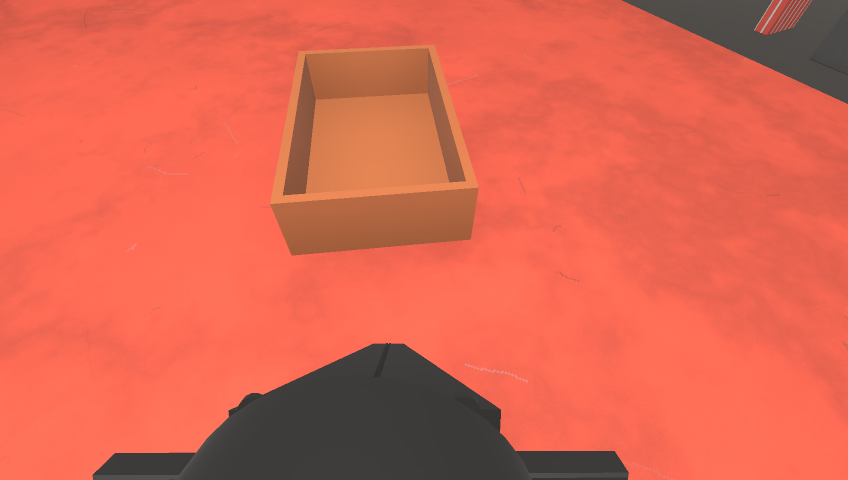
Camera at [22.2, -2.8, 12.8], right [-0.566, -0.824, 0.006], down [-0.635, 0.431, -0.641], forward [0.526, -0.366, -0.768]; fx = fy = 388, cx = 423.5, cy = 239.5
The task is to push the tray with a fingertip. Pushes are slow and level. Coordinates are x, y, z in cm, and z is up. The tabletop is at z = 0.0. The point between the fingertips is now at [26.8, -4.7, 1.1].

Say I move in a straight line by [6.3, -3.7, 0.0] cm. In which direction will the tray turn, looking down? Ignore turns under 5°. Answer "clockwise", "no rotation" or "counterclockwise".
no rotation
